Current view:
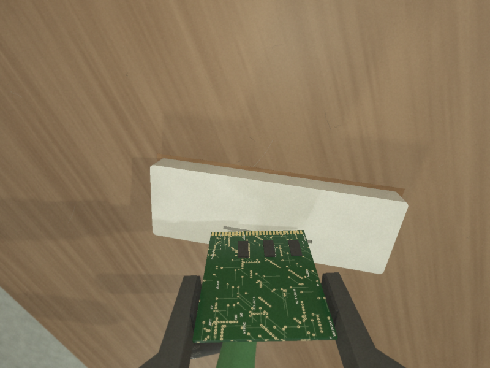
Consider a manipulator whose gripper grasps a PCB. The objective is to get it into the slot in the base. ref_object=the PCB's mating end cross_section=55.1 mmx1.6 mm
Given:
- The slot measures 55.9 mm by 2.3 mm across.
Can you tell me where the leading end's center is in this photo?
[257, 231]

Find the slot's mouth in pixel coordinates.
[266, 234]

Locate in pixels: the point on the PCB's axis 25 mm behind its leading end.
[259, 262]

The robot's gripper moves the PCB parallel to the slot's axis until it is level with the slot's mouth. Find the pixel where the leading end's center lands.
[258, 226]

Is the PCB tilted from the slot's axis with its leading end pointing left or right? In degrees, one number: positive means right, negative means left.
-9

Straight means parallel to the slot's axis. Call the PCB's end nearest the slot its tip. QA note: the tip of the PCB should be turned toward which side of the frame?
Right

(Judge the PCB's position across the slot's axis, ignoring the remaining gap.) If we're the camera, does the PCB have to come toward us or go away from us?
away from us

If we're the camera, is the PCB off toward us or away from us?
toward us

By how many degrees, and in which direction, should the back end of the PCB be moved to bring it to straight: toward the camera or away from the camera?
5°, toward the camera

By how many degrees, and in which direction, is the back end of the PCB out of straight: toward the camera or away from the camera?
5°, away from the camera

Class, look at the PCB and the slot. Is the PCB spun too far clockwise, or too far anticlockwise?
anticlockwise

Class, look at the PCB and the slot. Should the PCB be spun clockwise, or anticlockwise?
clockwise
